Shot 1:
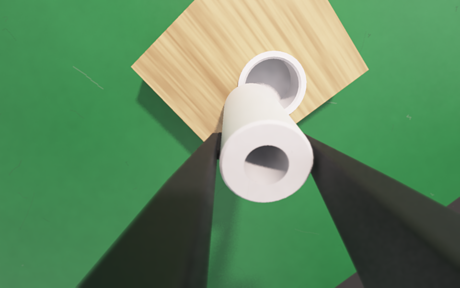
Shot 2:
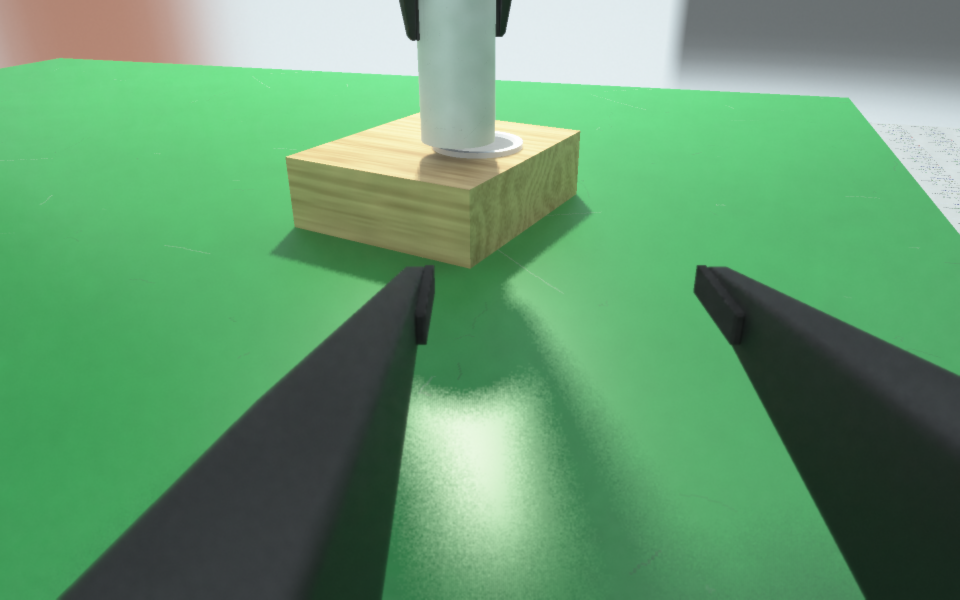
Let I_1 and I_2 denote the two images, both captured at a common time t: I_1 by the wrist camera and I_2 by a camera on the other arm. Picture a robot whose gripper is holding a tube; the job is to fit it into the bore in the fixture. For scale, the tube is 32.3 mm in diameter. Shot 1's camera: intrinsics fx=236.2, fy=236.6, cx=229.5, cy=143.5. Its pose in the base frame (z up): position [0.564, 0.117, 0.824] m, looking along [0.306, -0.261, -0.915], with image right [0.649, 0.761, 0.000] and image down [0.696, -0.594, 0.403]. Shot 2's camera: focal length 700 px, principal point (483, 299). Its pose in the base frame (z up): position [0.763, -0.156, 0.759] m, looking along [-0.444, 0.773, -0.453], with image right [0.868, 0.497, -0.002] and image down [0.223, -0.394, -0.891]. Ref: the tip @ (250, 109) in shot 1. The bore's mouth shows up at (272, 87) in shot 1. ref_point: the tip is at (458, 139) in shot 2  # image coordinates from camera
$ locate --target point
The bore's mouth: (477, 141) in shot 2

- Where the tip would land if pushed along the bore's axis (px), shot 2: (458, 150)
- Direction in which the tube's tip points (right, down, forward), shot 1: [0.00, -0.40, 0.92]
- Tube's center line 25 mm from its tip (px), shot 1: (254, 123)
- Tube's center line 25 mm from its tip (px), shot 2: (457, 80)
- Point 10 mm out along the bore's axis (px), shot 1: (274, 90)
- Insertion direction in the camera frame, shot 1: [0.00, -0.40, 0.92]
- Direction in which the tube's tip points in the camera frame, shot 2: [0.00, 0.89, 0.45]
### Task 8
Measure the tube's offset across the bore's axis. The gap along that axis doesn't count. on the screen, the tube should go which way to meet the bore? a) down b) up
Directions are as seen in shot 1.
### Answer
b
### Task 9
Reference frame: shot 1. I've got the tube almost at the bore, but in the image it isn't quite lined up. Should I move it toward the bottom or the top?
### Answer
top
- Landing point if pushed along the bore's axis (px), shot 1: (249, 107)
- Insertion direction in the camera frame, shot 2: [0.00, 0.89, 0.45]
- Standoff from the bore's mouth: 5.0 mm
